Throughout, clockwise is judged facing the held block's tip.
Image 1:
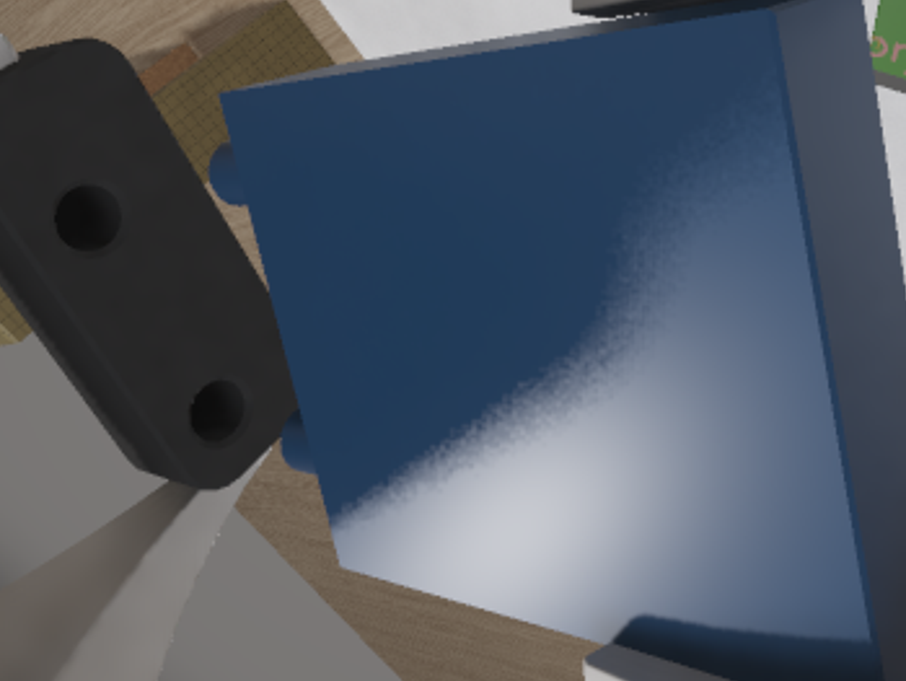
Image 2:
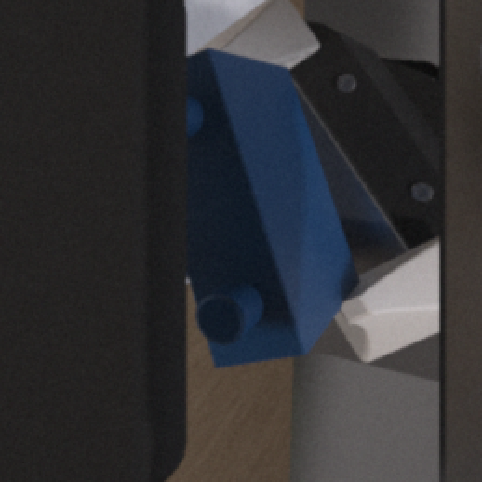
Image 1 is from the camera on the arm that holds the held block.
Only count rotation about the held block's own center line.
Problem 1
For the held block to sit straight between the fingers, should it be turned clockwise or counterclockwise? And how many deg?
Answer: 15° counterclockwise
